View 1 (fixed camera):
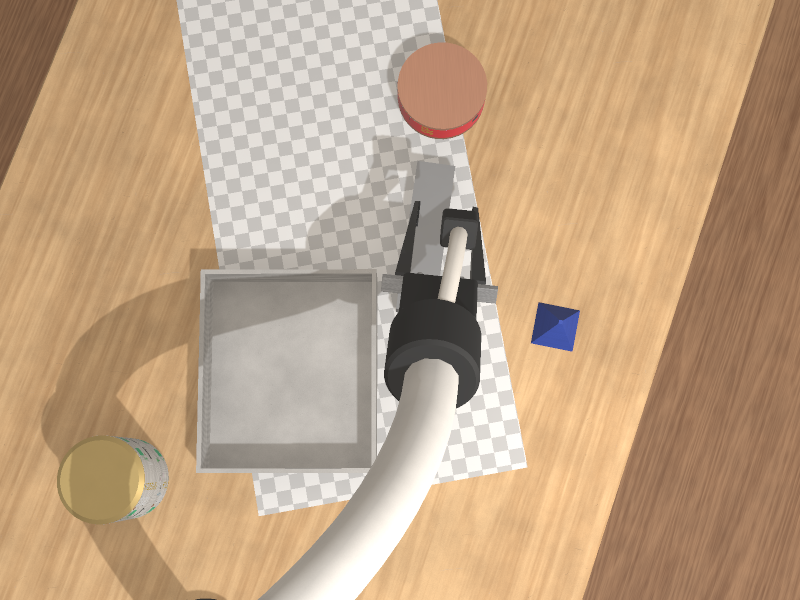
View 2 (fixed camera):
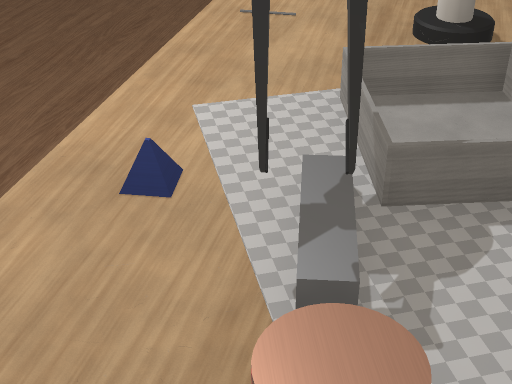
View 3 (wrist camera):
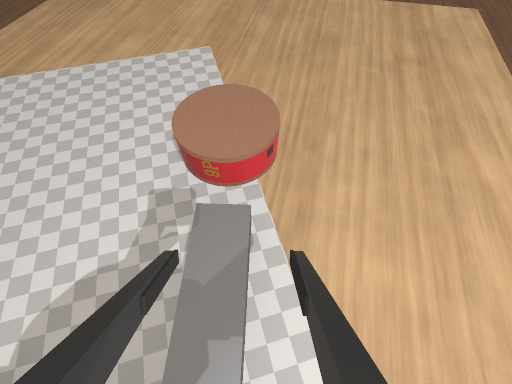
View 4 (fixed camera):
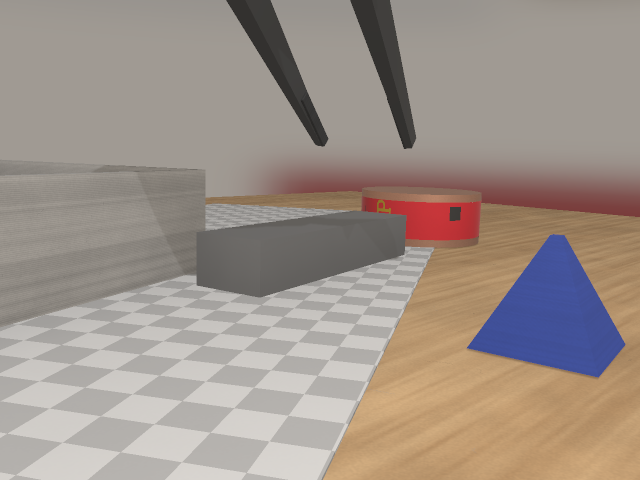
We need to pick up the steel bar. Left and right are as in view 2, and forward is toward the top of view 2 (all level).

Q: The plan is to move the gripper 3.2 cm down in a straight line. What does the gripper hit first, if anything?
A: Nothing
